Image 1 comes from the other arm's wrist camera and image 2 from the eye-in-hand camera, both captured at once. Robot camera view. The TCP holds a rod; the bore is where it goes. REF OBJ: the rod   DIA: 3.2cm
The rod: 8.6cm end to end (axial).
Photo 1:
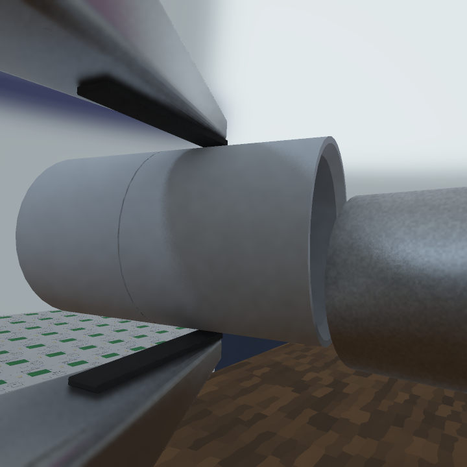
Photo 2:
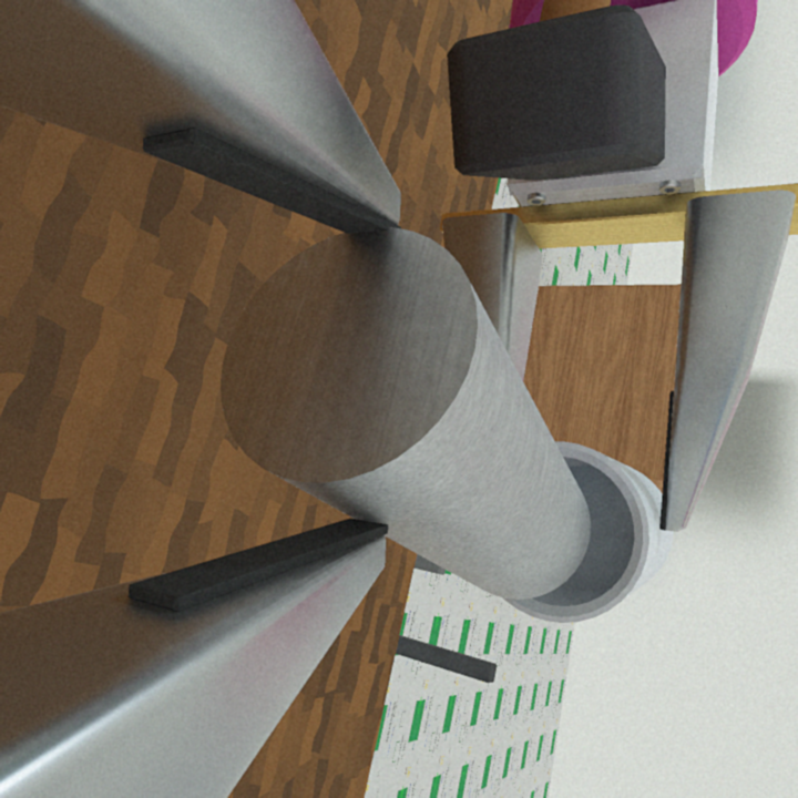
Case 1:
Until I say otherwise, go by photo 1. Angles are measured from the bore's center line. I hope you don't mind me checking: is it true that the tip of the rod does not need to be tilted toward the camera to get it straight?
No

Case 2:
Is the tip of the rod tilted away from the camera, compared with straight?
Yes

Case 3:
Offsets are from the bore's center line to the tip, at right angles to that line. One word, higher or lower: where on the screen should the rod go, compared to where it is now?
higher

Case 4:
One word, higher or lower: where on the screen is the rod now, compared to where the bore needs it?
lower

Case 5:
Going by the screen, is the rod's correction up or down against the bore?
The correction is up on the screen.
